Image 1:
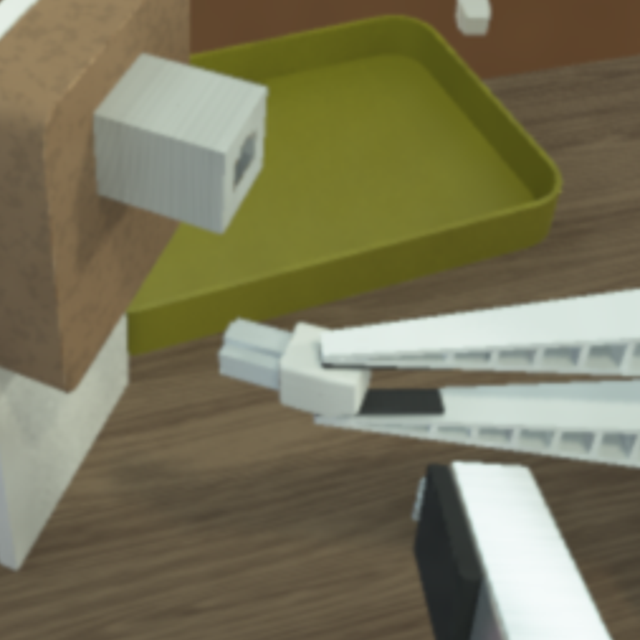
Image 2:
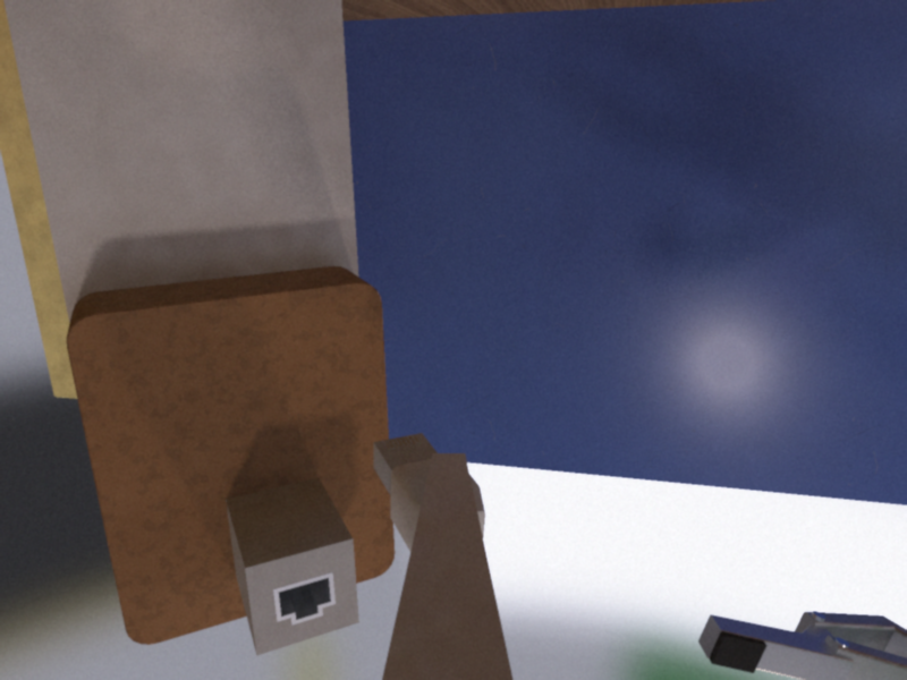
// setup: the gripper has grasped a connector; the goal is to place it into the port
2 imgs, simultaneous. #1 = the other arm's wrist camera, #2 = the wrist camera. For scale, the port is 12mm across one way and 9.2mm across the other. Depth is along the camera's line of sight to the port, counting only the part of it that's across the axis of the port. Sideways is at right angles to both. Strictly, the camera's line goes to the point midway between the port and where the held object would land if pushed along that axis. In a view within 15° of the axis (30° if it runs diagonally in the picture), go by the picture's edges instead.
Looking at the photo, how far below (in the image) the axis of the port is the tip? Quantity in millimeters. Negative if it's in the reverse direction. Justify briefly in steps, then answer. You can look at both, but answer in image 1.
Tip at [228, 345], port at [244, 160]
Gap along the axis ≈ 6.5 mm
Pushed straight in, it lands at [203, 336]
Its miss has a component of 180.4 px toward the bottom of the picture
Scale that way ≈ 4.34 px/mm
Offset = 180.4 / 4.34 = 41.6 mm
Answer: 41.6
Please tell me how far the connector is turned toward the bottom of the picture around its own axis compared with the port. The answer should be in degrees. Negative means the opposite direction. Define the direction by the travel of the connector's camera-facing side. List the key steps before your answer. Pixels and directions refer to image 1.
Across its tip, its midline runs from [219, 363] to [237, 328]
Matched to the port, that would run from [219, 364] to [237, 327]
So it's rolled about 2° toward the top of the picture
Answer: -2
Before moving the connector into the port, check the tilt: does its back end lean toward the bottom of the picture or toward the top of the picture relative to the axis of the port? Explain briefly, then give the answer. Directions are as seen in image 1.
Tip at [228, 345]
30 mm back along its center line: [352, 379]
If it were straight, that would be at [351, 389]
The difference has a component of 10.0 px toward the top of the picture
At about 4.55 px/mm, that's 10.0 / 4.55 = 2.2 mm
Its back end leans asin(2.2 / 30) = 4° that way, so its tip points toward the bottom of the picture
Answer: Up
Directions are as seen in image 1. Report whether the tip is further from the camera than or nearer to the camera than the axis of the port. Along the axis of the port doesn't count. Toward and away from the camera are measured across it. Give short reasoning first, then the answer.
Image 1: tip at [228, 345], port at [244, 160]
Image 2: tip at [397, 449], port at [305, 596]
Let g be the gap along the axis, d the offset away from image 1's camera, and s the offset downward in image 1
s ≈ 41.6 mm
In image 1 it looks 8.5 mm out along the axis: 0.97 g + 0.25 d - 0.02 s = 8.5
In image 2 it looks -20.3 mm out along the axis: 0.63 g - 0.67 d - 0.39 s = -20.3
Solving: g = 6.5 mm, d = 12.2 mm
Answer: Further
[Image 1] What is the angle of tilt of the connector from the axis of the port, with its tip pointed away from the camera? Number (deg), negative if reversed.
4
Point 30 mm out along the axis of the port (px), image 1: [369, 197]
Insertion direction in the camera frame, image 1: [-0.91, -0.25, 0.32]
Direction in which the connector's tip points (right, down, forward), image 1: [-0.91, -0.16, 0.38]
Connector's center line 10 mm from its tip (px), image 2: [413, 473]
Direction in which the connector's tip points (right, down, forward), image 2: [-0.42, -0.38, 0.82]
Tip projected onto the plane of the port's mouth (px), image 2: [387, 437]
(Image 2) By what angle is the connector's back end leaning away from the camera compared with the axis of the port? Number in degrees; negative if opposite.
6
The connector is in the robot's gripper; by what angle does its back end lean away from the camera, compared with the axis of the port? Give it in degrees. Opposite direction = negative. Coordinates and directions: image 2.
6
